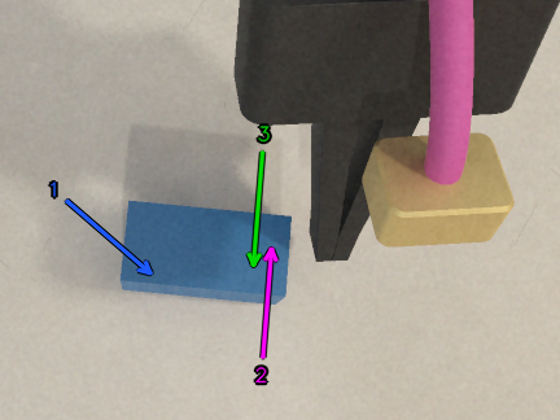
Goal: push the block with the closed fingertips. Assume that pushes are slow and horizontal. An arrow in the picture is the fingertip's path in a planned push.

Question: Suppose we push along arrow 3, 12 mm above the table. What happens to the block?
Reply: It slides, and turns clockwise by about 35° (seen from above).
